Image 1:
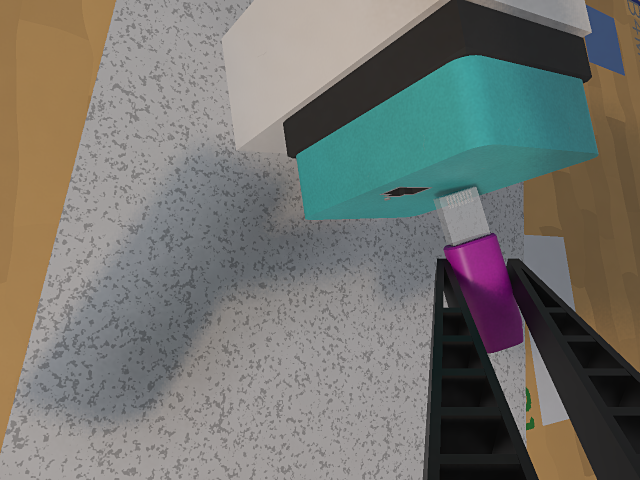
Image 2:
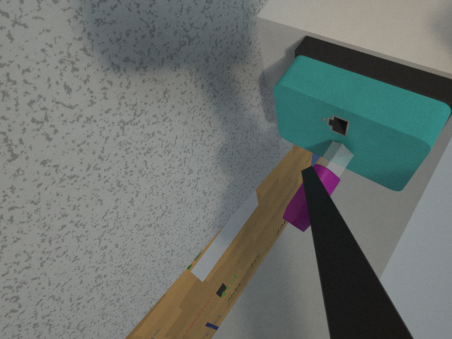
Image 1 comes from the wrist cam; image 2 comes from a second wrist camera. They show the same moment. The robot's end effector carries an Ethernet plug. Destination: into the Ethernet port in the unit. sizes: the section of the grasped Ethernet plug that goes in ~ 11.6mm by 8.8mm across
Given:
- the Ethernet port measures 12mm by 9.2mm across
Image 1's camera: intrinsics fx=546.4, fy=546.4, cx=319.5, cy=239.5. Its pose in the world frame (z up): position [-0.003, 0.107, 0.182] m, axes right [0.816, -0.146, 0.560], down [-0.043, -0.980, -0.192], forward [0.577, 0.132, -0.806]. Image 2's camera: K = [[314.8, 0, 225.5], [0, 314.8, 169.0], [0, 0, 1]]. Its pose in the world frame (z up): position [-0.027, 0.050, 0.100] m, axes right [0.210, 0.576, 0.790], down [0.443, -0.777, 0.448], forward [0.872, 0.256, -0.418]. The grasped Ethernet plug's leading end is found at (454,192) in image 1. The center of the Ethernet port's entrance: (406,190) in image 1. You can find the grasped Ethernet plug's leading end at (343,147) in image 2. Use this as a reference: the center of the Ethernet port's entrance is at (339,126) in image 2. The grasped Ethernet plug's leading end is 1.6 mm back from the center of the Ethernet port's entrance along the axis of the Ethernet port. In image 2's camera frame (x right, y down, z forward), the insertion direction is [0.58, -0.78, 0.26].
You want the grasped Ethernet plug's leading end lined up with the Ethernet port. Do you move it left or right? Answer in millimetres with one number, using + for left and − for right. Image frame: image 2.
7.4
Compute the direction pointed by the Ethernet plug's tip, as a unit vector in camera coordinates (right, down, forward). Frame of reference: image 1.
[-0.31, -0.95, -0.06]
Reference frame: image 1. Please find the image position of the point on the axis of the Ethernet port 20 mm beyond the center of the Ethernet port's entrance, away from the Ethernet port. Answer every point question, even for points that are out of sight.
(418,258)
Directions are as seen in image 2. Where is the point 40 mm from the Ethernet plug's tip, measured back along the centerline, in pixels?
(301,211)
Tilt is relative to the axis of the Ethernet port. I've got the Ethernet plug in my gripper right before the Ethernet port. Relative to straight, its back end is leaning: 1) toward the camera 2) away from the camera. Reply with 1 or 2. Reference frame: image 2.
2
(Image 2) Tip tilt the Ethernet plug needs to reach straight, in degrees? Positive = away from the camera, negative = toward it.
+14.3°
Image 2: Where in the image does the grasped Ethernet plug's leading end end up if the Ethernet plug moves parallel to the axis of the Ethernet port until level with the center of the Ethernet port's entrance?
(345,145)
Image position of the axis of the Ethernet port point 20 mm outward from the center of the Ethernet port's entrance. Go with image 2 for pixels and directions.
(319,157)
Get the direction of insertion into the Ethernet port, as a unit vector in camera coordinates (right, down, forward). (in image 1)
[-0.15, -0.98, 0.13]
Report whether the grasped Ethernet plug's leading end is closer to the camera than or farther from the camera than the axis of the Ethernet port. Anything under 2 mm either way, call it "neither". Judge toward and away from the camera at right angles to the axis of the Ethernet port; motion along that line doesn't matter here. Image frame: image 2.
Farther
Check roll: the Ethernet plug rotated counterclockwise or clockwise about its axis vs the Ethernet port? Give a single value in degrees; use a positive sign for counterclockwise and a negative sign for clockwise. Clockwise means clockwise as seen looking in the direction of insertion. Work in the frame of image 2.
33.8
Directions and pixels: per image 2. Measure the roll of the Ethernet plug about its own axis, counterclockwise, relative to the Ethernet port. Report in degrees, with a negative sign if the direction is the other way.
33.8
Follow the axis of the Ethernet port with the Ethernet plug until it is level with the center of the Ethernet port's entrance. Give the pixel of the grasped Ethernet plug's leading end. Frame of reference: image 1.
(453,187)
